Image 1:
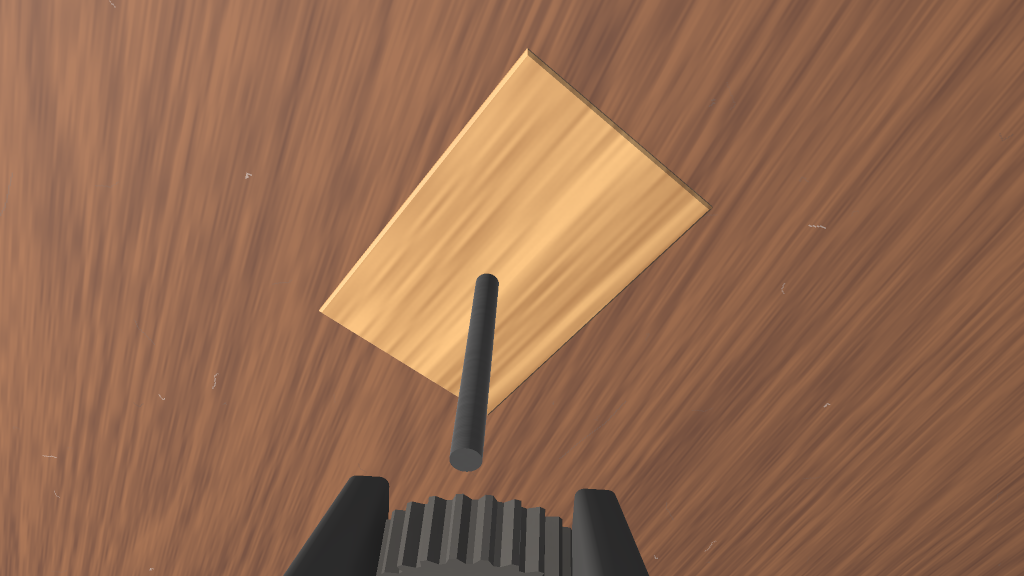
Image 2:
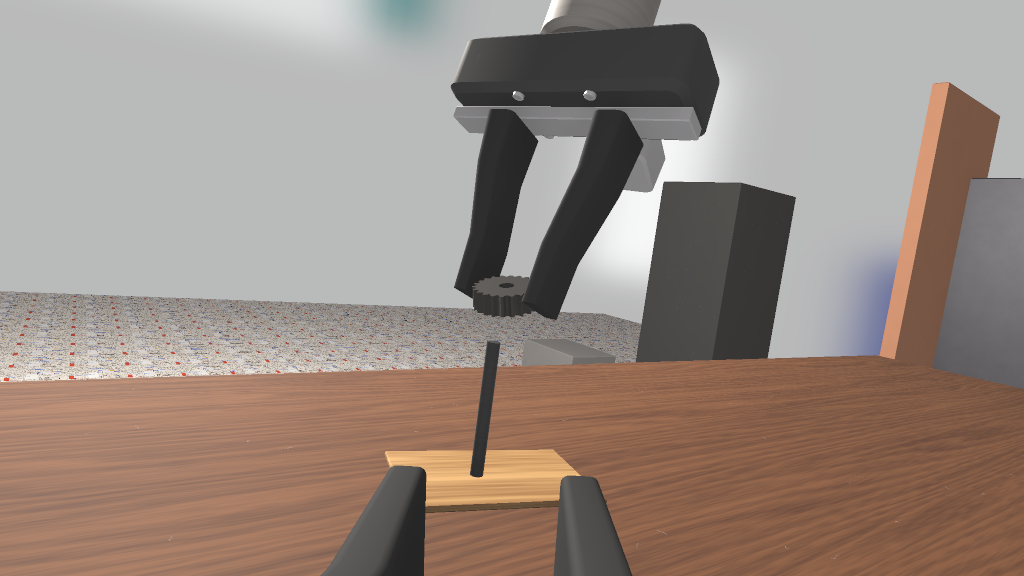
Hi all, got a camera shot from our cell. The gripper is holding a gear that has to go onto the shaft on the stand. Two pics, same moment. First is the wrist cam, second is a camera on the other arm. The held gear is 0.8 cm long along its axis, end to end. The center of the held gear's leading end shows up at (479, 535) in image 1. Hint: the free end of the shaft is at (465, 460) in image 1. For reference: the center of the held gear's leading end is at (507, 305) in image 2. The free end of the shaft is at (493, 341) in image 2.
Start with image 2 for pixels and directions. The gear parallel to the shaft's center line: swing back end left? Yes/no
No

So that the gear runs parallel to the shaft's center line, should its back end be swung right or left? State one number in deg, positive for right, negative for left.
+9

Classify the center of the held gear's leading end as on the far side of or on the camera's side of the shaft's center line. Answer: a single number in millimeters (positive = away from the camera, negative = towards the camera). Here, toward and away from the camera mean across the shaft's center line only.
-0.9

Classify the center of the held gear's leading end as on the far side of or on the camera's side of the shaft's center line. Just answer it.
Camera's side

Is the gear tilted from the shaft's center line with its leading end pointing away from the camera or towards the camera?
Away

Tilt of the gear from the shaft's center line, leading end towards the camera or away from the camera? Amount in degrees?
Away, 13 degrees

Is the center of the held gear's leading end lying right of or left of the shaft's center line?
Right

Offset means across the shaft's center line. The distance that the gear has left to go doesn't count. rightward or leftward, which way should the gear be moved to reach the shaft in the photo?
leftward
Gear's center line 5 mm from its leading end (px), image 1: (476, 570)
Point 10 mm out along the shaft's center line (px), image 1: (459, 508)
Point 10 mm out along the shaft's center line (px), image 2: (496, 317)
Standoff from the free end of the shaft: 15.7 mm
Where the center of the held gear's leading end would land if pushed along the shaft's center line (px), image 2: (502, 343)
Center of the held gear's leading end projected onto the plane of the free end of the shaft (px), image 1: (486, 456)

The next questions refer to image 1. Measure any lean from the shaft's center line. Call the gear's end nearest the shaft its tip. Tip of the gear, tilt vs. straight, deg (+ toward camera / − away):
16°

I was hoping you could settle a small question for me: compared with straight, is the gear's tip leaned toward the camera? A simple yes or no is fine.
Yes
